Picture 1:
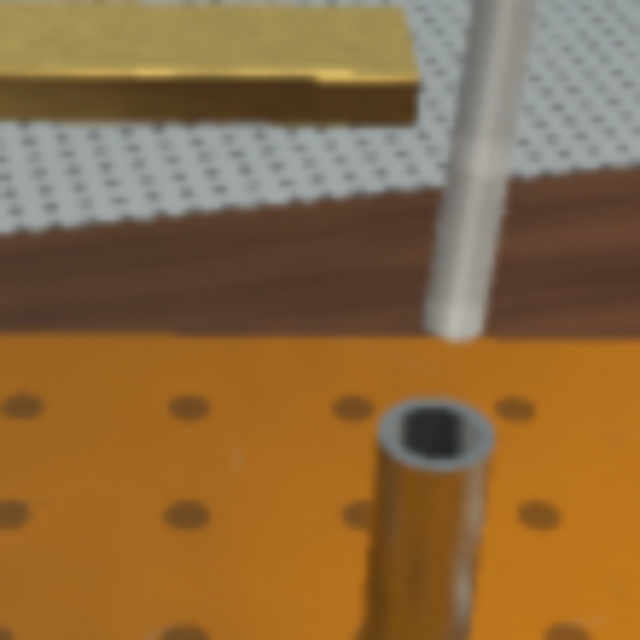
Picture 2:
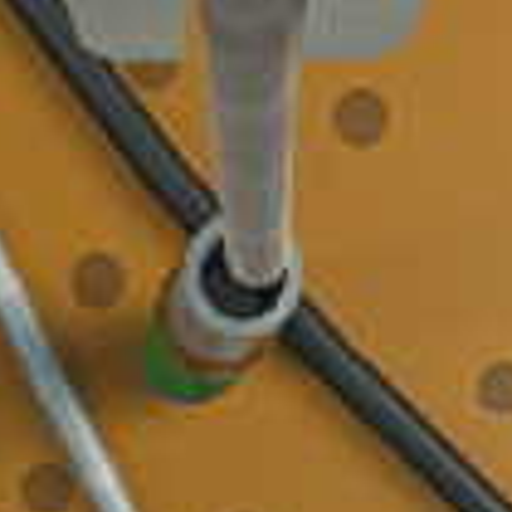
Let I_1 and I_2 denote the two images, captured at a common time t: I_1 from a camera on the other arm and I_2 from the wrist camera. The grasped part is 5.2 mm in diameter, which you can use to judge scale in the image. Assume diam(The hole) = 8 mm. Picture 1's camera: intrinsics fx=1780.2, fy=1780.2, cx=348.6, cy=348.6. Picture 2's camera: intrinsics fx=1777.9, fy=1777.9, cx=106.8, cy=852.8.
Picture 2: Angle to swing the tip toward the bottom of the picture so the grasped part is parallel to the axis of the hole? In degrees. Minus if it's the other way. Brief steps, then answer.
Tip at (258, 254)
50 mm back along its center line: (250, 50)
If it were straight, that would be at (332, 140)
The difference has a component of 91.0 px toward the top of the picture
At about 19.18 px/mm, that's 91.0 / 19.18 = 4.7 mm
Its rear end leans asin(4.7 / 50) = 5° that way, so its tip points toward the bottom of the picture
So: -5

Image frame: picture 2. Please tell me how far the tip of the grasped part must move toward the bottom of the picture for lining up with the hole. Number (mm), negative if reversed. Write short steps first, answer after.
Tip at (258, 254), hole at (242, 275)
Gap along the axis ≈ 12.1 mm
Pushed straight in, it lands at (246, 271)
Its miss has a component of 3.5 px toward the top of the picture
Scale that way ≈ 11.62 px/mm
Offset = 3.5 / 11.62 = 0.3 mm
So: 0.3

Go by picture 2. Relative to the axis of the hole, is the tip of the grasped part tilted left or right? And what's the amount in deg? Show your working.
Tip at (258, 254)
50 mm back along its center line: (250, 50)
If it were straight, that would be at (332, 140)
The difference has a component of 83.6 px left
At about 18.0 px/mm, that's 83.6 / 18.0 = 4.6 mm
Its rear end leans asin(4.6 / 50) = 5° that way, so its tip points right
So: 5° right
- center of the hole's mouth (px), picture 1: (436, 433)
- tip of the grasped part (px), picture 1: (452, 325)
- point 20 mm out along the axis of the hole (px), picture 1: (455, 247)
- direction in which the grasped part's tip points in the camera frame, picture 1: [-0.12, 0.87, 0.47]
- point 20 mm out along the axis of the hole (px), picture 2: (261, 245)
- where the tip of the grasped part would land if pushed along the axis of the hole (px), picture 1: (440, 434)
